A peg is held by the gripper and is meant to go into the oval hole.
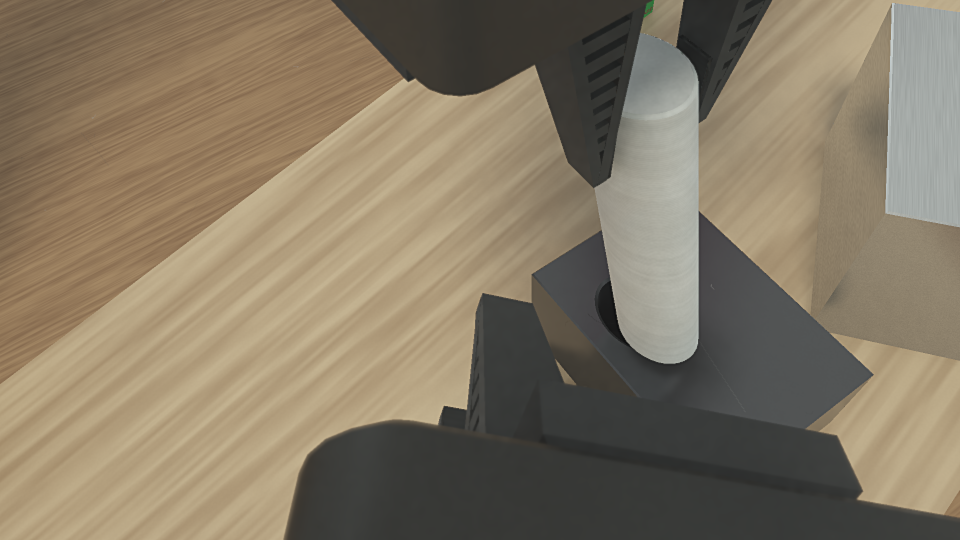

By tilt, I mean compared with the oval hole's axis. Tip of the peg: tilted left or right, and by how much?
Right by 10°

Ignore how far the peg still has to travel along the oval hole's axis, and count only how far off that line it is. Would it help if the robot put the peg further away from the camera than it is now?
Yes

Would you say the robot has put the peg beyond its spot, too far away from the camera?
No

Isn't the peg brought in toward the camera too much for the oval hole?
Yes

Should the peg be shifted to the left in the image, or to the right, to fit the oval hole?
It should be shifted to the left.

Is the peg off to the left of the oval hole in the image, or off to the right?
It's off to the right.
